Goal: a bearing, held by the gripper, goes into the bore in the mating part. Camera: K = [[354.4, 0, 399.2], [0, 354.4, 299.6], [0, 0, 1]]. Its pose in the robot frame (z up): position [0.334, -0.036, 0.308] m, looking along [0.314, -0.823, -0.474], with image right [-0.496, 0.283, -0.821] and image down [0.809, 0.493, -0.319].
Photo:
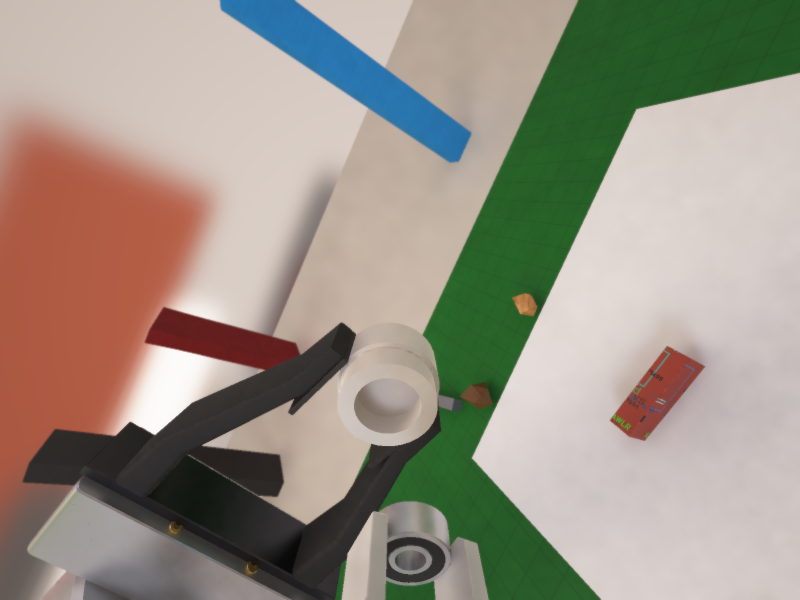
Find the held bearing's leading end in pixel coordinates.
[409, 528]
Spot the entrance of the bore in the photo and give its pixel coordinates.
[387, 406]
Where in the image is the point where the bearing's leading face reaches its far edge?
[409, 553]
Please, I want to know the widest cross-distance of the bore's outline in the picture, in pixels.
67 px
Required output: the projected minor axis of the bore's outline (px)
55 px
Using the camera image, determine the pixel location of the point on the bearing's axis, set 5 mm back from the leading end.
[410, 549]
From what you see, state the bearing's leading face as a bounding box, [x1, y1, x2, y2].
[371, 501, 447, 553]
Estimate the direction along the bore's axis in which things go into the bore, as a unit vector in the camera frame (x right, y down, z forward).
[0.00, -0.36, 0.93]
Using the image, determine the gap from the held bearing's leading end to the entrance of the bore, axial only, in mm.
23.1 mm
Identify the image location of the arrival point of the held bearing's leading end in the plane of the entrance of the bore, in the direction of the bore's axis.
[407, 455]
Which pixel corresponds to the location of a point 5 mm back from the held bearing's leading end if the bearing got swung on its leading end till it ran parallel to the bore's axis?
[410, 549]
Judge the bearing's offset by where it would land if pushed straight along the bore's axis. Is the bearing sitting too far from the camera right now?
Yes
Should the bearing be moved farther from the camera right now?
No
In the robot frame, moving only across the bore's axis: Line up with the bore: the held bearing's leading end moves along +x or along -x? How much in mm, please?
-x, 12.9 mm
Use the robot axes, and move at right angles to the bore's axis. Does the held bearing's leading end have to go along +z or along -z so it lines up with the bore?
+z
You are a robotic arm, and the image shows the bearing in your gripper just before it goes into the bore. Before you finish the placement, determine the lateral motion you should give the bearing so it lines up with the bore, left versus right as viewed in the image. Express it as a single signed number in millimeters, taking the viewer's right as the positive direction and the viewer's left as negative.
-5.8 mm
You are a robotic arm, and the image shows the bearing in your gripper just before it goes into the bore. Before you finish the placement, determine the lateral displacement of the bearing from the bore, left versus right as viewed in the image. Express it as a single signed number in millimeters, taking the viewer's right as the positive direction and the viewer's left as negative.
+5.8 mm
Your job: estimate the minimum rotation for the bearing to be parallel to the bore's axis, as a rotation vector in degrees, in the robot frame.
[0, 0, 1]
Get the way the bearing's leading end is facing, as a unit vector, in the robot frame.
[-0.01, -0.95, -0.32]
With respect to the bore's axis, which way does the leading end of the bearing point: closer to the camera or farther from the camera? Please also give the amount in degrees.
Closer, 0.7°
